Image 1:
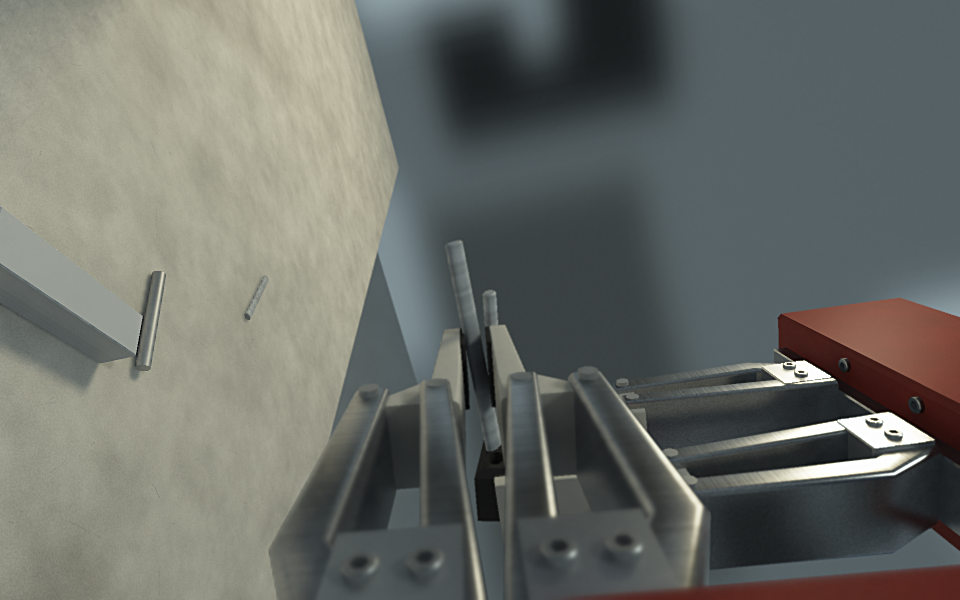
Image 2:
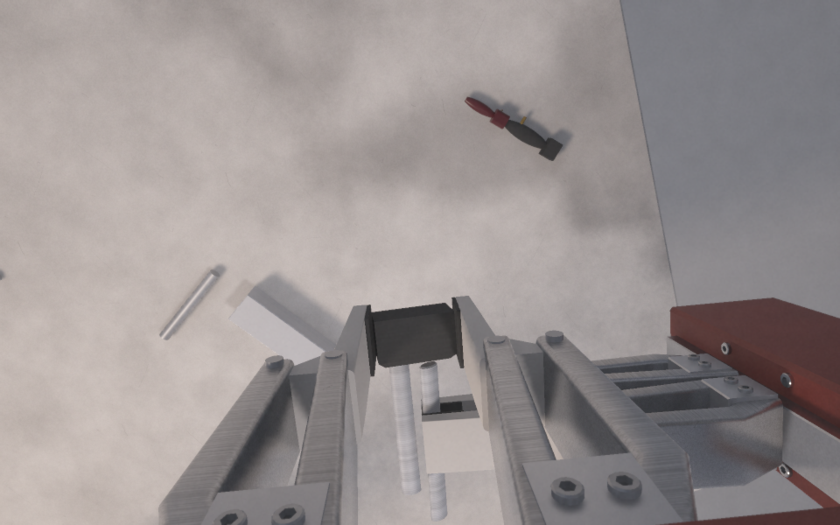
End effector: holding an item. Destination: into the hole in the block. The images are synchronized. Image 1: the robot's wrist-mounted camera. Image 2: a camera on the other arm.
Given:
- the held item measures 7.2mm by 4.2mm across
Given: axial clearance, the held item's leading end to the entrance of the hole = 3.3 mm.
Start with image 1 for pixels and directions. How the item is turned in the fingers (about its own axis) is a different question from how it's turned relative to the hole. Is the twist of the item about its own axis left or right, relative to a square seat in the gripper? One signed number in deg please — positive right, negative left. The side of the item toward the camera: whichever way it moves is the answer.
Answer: -30
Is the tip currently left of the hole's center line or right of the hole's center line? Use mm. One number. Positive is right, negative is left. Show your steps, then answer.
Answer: Tip at (494, 446), hole at (496, 458)
Gap along the axis ≈ 3.3 mm
Pushed straight in, it lands at (494, 456)
Its miss has a component of 1.3 px left
Scale that way ≈ 3.11 px/mm
Offset = 1.3 / 3.11 = 0.4 mm
Answer: -0.4
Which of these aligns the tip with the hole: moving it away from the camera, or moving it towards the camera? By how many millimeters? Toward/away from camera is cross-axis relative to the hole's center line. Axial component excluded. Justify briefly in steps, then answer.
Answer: Image 1: tip at (494, 446), hole at (496, 458)
Image 2: tip at (428, 364), hole at (430, 355)
Let g be the gap along the axis, d the offset away from image 1's camera, and s the offset to the right in image 1
s ≈ -0.4 mm
In image 1 it looks 3.5 mm out along the axis: 0.87 g + 0.49 d = 3.5
In image 2 it looks -1.3 mm across the axis (right is positive): -1.0 d + 0.02 s = -1.3
Solving: g = 3.3 mm, d = 1.3 mm
Answer: Towards, 1.3 mm
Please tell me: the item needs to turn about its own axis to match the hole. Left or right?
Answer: Right
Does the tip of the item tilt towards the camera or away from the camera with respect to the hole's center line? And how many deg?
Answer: Towards, 1°
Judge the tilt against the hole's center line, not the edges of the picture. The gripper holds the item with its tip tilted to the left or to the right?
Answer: The tip is tilted to the right.
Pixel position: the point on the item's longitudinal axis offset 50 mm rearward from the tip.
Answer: (464, 297)
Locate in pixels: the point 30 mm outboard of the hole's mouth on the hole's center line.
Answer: (489, 370)
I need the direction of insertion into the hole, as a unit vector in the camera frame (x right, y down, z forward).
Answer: [0.07, 0.97, 0.24]
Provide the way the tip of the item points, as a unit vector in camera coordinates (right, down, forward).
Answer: [0.18, 0.96, 0.23]
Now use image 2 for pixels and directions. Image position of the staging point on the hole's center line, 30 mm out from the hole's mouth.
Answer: (438, 432)
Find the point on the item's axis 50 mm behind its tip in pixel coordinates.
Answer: (436, 480)
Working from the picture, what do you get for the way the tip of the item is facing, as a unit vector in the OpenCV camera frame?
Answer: [-0.07, -0.96, -0.26]
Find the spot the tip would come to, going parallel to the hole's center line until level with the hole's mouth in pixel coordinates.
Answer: (427, 355)
